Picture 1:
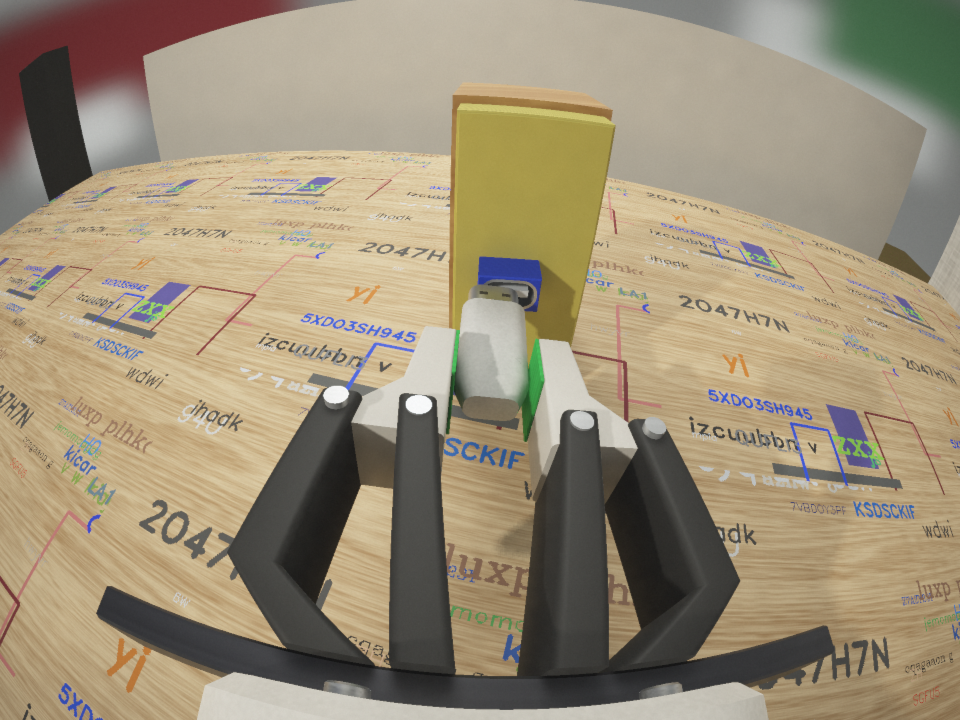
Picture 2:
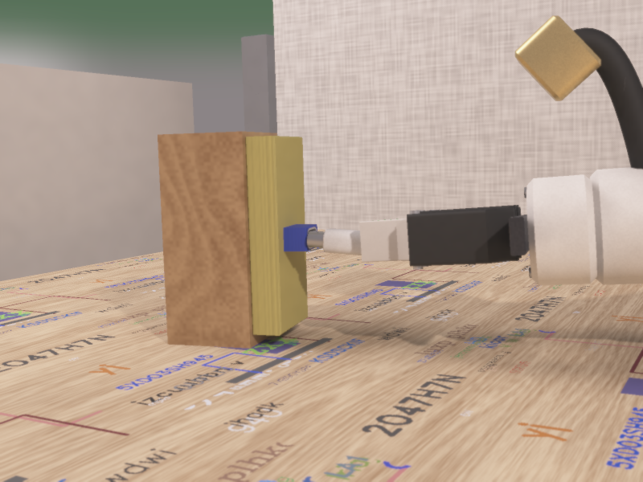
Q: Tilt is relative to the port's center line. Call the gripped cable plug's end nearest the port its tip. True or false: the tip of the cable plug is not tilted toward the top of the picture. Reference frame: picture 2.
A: False
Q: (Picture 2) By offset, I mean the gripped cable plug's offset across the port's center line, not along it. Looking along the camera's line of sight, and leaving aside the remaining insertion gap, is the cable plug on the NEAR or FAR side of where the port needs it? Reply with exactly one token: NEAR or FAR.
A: NEAR
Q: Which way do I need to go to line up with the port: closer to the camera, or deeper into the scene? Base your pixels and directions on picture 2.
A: Deeper into the scene.
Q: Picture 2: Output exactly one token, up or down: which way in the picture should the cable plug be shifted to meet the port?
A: up
